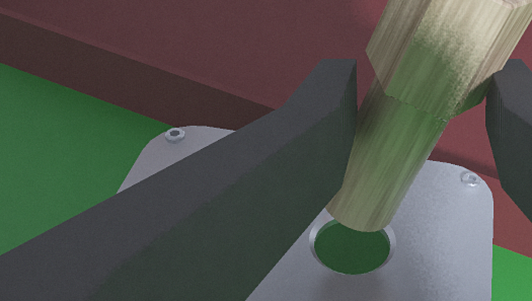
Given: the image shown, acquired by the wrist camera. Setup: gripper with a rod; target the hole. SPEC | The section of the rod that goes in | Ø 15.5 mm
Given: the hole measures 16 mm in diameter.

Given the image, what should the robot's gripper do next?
Swing the rod's top 17 deg left, pivoting on its bottom. Shift the rod 1 mm away from the camera. Then slide it straight in.

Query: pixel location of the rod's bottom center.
(357, 201)

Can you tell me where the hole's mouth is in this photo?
(352, 240)

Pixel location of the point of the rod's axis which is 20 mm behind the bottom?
(396, 128)

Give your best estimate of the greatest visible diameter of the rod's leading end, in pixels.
78

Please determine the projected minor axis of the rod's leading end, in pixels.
53

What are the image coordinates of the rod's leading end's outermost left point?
(320, 189)

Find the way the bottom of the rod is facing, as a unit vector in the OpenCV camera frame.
[-0.40, 0.75, 0.52]

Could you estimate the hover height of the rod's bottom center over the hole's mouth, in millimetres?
13

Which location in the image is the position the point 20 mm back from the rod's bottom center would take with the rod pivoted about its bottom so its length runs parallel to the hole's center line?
(364, 123)

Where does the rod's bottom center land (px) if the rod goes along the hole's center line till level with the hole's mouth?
(353, 245)
